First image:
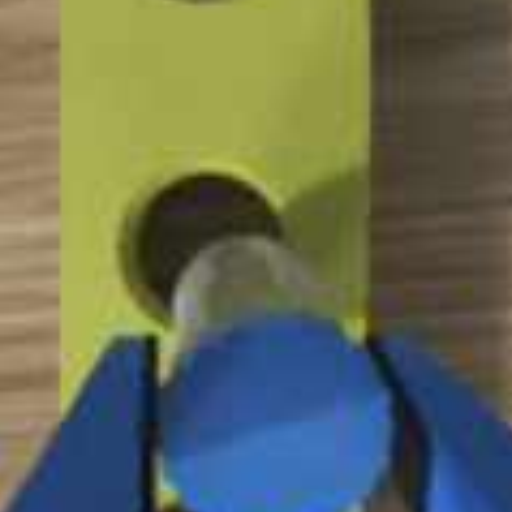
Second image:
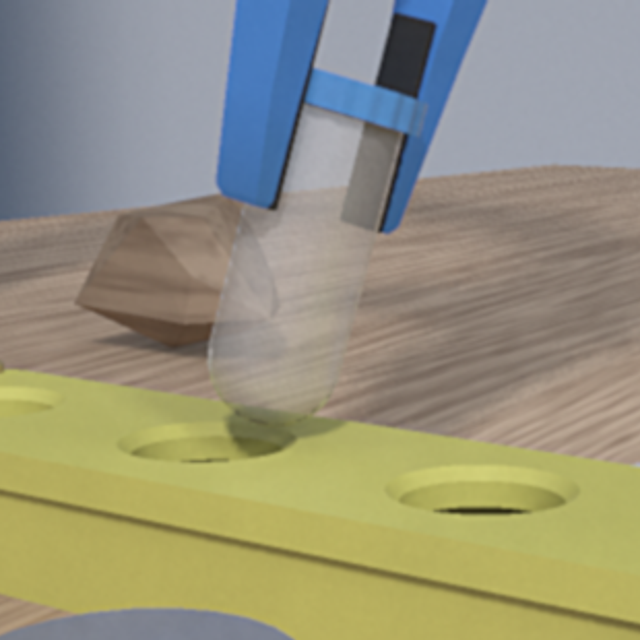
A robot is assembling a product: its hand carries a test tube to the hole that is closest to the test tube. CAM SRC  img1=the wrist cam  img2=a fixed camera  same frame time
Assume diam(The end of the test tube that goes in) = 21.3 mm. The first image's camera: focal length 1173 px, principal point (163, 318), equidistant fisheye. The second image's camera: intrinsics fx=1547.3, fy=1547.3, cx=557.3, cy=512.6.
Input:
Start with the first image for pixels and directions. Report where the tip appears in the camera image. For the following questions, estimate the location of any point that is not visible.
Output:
(242, 288)

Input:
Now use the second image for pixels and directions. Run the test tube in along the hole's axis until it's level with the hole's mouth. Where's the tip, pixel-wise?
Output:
(259, 438)

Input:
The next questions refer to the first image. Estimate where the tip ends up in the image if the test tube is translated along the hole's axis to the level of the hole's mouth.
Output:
(244, 286)

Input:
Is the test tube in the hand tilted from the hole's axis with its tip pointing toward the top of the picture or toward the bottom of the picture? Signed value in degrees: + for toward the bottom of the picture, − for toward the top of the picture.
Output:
-11

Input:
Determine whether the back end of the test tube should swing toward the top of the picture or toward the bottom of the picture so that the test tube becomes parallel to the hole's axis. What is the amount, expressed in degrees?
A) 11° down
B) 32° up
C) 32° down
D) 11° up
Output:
D

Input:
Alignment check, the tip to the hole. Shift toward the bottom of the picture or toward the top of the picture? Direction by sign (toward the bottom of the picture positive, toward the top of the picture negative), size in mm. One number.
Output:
-6

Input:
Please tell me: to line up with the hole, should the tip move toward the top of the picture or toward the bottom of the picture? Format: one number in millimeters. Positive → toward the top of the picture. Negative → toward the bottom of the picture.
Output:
6

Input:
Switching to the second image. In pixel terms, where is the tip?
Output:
(259, 422)

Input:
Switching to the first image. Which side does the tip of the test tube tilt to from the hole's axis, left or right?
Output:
left

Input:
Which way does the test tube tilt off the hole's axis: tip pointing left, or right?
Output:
left

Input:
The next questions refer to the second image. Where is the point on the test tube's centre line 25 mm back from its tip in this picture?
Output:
(296, 274)

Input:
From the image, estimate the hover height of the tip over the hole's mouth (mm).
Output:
3

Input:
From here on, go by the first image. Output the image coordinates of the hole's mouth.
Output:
(205, 249)

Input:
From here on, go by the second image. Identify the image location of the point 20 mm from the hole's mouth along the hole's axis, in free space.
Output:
(202, 318)

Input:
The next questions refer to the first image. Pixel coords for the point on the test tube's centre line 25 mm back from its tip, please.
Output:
(254, 341)

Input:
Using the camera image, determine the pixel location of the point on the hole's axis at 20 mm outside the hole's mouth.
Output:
(183, 259)

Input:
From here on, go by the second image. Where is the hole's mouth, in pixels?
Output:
(207, 441)
